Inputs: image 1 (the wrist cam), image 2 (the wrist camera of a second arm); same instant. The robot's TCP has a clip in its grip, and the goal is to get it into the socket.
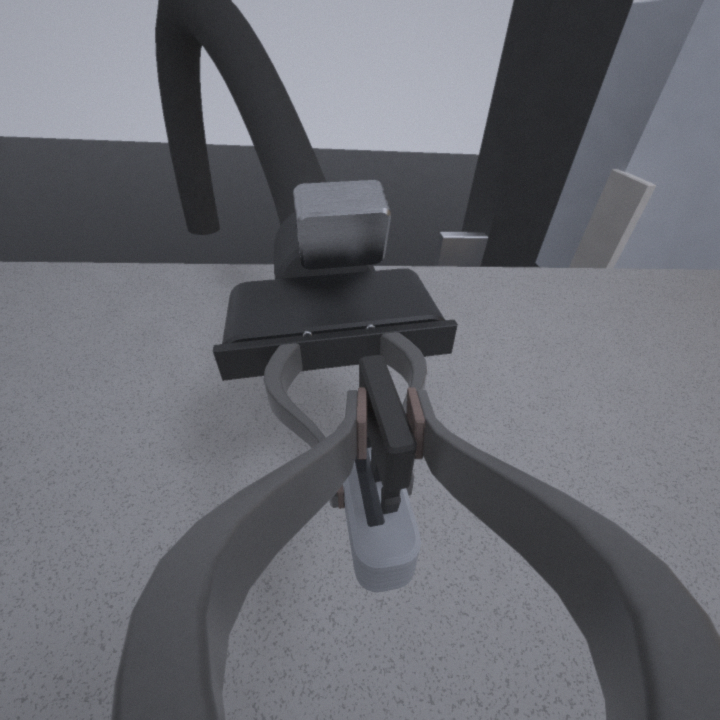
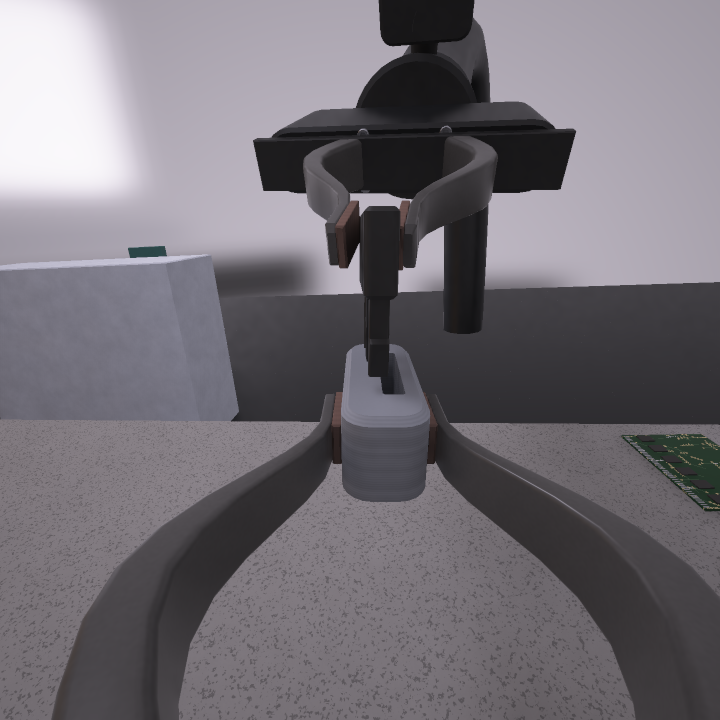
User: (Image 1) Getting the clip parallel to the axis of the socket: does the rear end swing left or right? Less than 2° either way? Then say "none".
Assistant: none
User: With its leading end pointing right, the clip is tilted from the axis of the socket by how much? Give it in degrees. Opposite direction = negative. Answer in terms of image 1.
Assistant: 0
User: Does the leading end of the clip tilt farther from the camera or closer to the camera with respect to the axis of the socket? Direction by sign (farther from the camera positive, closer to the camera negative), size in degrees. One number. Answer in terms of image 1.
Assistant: 2
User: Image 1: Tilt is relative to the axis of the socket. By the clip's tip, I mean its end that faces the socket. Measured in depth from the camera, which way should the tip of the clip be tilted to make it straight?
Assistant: Toward the camera
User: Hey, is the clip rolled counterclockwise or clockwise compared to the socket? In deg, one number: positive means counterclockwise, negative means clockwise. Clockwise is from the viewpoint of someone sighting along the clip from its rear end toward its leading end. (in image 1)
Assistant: 2
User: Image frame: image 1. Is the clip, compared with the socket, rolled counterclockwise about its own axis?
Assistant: Yes
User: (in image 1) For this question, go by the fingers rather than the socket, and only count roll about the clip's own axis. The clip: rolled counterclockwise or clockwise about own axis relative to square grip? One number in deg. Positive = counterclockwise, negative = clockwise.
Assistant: 13
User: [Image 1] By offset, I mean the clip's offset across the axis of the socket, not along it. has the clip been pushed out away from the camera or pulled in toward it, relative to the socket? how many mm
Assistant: pushed out away from the camera, 0.9 mm
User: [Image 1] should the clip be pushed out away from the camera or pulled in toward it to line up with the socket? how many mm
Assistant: pulled in toward the camera, 0.9 mm
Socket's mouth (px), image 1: (367, 481)
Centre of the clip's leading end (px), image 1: (379, 473)
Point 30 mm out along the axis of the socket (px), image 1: (368, 425)
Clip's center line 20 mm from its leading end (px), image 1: (382, 439)
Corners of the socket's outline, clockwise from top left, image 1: (351, 444), (366, 442), (385, 524), (367, 527)
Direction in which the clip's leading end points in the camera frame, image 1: [0.00, 0.74, 0.67]
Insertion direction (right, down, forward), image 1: [0.00, 0.76, 0.65]
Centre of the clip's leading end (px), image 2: (374, 359)
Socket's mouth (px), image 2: (389, 370)
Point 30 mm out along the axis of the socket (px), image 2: (392, 265)
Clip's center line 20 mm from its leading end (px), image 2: (375, 289)
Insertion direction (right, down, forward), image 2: [0.00, 0.94, 0.34]
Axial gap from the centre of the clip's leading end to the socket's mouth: 3.6 mm
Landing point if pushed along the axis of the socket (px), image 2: (374, 370)
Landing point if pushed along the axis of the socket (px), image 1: (379, 479)
